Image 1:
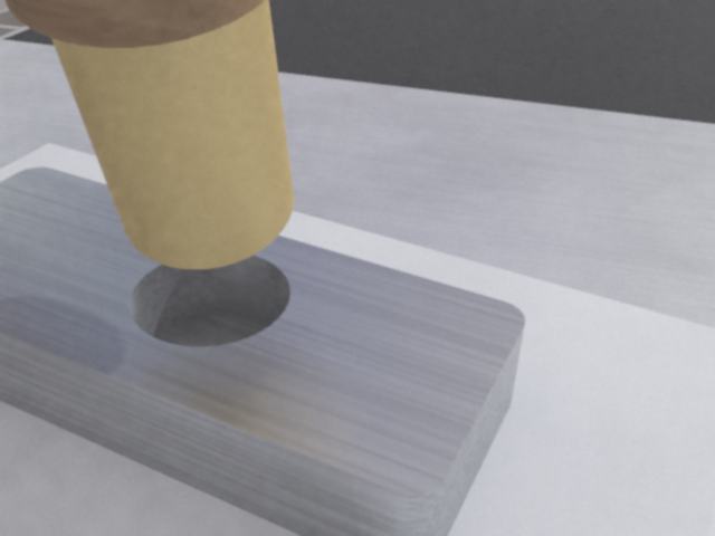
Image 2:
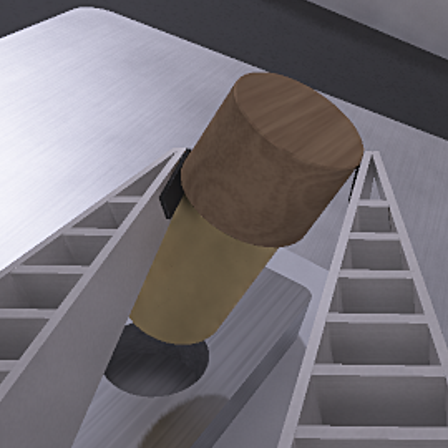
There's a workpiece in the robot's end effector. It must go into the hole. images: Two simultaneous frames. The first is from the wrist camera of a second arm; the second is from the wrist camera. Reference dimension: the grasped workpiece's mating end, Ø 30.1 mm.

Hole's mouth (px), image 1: [210, 294]
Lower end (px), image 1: [208, 203]
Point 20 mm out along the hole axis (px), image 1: [200, 204]
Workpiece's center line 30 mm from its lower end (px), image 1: [172, 59]
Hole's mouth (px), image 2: [156, 355]
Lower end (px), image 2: [174, 301]
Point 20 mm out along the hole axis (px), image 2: [169, 307]
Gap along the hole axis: 21 mm
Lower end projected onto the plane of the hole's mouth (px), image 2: [161, 351]
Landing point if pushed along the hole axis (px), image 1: [219, 298]

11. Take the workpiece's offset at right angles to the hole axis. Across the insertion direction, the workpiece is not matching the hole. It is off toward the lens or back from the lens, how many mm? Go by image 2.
Back from the lens, 2 mm.

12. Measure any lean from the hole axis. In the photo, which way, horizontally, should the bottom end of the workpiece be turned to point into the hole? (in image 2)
Right
